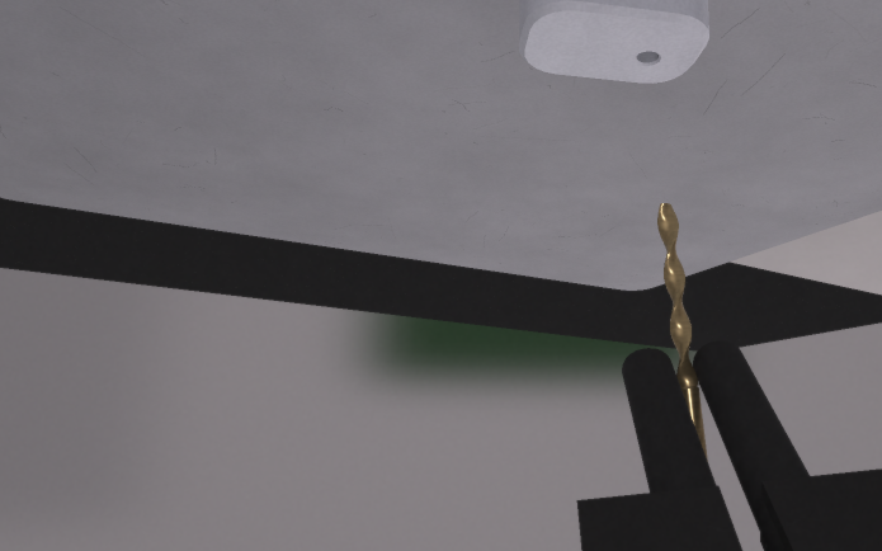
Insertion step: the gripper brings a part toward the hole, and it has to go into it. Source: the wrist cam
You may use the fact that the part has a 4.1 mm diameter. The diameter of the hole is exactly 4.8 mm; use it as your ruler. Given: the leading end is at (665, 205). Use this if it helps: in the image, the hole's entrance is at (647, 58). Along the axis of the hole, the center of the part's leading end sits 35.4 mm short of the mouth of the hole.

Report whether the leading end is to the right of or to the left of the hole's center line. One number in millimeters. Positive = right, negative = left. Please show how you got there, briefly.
Leading end at (665, 205), hole at (647, 58)
Gap along the axis ≈ 35.4 mm
Pushed straight in, it lands at (661, 43)
Its miss has a component of 14.0 px right
Scale that way ≈ 4.79 px/mm
Offset = 14.0 / 4.79 = 2.9 mm
Answer: 2.9
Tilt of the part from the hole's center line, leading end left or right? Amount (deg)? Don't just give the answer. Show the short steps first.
Leading end at (665, 205)
30 mm back along its center line: (684, 357)
If it were straight, that would be at (670, 356)
The difference has a component of 14.3 px right
At about 5.36 px/mm, that's 14.3 / 5.36 = 2.7 mm
Its tail end leans asin(2.7 / 30) = 5° that way, so its leading end points left
Answer: 5° left
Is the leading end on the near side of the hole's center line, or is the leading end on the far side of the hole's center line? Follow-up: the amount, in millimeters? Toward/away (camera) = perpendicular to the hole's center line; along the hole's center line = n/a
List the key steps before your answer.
Leading end at (665, 205), hole at (647, 58)
Gap along the axis ≈ 35.4 mm
Pushed straight in, it lands at (661, 43)
Its miss has a component of 14.3 px to the near side
Scale that way ≈ 2.6 px/mm
Offset = 14.3 / 2.6 = 5.5 mm
Answer: 5.5 mm to the near side
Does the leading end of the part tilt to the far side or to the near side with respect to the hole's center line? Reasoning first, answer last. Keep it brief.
Leading end at (665, 205)
30 mm back along its center line: (684, 357)
If it were straight, that would be at (670, 356)
The difference has a component of 2.3 px to the far side
At about 0.77 px/mm, that's 2.3 / 0.77 = 3.0 mm
Its tail end leans asin(3.0 / 30) = 6° that way, so its leading end points to the near side
Answer: near side
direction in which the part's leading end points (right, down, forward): [-0.10, -0.99, 0.14]
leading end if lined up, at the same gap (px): (651, 215)
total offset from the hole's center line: 6.2 mm
